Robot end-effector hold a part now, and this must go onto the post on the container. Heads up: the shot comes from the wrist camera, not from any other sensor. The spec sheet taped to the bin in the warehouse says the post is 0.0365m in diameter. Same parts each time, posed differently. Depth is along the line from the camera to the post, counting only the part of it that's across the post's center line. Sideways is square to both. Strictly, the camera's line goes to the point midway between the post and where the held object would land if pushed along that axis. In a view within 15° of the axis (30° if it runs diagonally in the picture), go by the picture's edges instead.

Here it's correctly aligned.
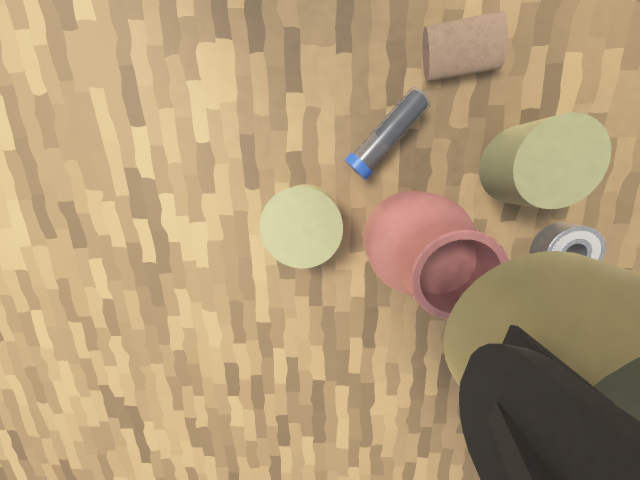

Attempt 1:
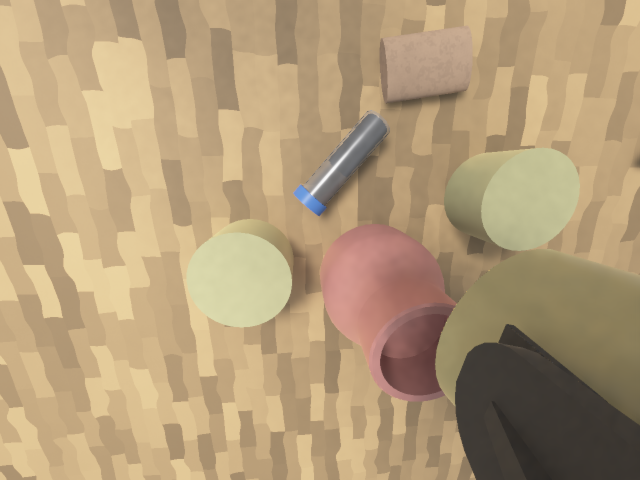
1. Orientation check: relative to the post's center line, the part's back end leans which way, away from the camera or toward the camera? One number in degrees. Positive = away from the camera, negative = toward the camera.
9
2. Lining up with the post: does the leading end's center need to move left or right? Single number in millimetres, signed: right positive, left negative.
-21
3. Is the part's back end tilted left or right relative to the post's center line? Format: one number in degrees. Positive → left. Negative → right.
-7
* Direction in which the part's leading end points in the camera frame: [-0.27, -0.29, 0.92]

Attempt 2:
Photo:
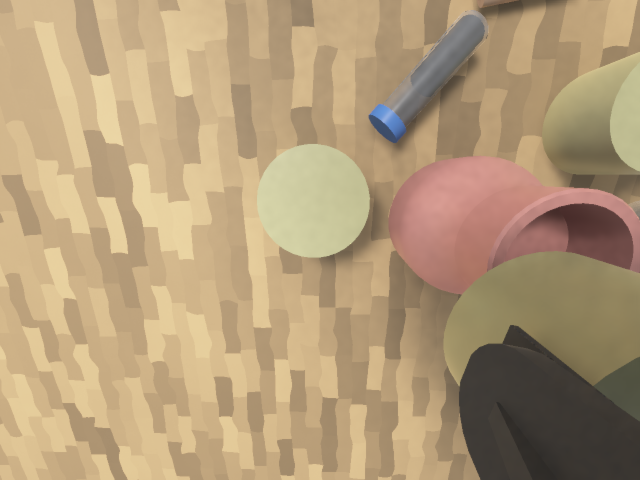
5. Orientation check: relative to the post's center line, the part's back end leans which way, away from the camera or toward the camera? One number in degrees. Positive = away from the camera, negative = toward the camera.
0
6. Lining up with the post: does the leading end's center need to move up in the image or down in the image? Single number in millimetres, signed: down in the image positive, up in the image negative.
-18
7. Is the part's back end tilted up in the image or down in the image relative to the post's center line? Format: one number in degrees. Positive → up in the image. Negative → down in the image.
0
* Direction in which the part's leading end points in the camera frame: [0.04, -0.25, 0.97]

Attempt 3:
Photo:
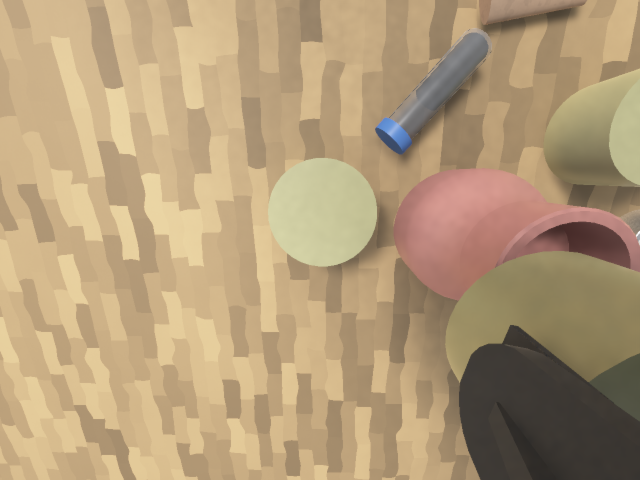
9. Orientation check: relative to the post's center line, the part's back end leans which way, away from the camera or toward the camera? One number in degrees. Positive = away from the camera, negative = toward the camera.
-2
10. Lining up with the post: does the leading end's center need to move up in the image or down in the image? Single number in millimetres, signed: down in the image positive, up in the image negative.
-15
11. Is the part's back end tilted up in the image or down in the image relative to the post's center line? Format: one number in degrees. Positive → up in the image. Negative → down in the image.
-1
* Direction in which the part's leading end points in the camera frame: [0.07, -0.25, 0.96]

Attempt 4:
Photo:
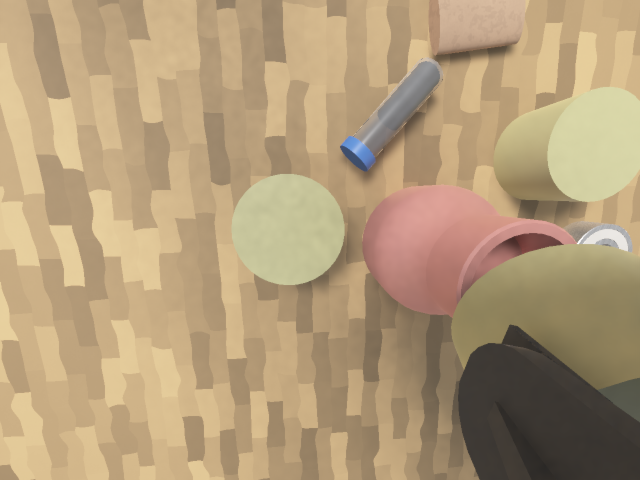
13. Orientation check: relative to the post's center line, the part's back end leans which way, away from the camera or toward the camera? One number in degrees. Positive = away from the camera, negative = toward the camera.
-6
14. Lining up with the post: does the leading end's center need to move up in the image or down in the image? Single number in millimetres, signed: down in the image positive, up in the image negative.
-5
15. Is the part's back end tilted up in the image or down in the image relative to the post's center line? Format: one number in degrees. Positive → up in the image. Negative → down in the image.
-19
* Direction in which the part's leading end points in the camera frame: [0.16, -0.42, 0.89]

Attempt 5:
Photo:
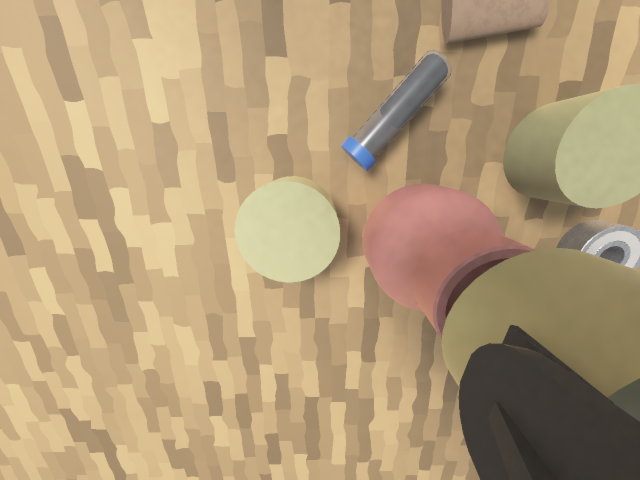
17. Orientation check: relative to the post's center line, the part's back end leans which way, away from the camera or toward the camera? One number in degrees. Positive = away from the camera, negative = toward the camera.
0
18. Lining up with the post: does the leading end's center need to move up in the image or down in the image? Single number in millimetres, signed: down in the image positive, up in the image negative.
0
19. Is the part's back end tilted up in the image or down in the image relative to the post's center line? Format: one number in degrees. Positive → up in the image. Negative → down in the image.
0
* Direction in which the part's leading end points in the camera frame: [0.00, -0.31, 0.95]

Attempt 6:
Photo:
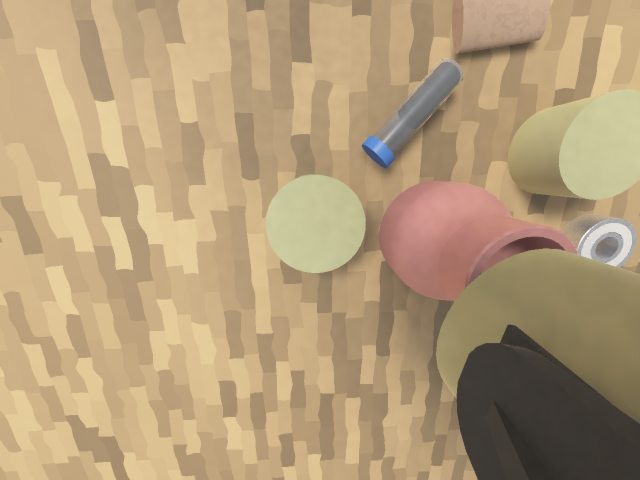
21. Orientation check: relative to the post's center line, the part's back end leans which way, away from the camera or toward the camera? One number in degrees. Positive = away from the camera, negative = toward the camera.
6
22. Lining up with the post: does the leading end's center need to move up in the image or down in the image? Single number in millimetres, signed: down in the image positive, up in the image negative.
-12
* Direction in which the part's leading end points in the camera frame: [-0.14, -0.29, 0.95]

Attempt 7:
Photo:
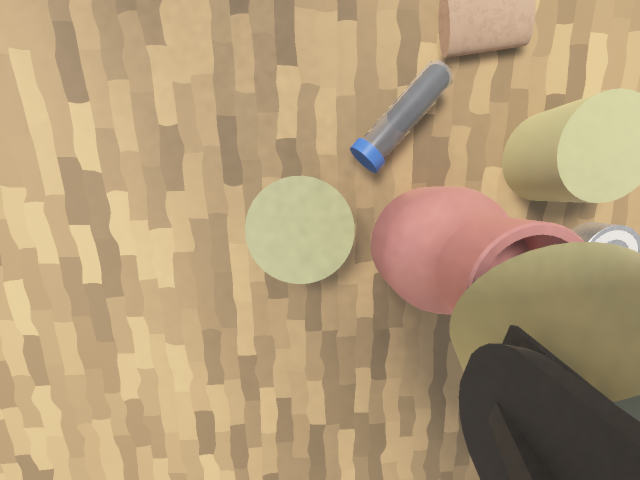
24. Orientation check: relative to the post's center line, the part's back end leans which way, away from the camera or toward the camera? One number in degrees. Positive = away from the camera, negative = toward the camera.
-2
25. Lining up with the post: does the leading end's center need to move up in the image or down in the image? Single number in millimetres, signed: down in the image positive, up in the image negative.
-6
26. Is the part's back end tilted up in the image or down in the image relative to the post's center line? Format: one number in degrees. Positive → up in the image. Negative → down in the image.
-20
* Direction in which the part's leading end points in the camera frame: [0.12, -0.47, 0.87]
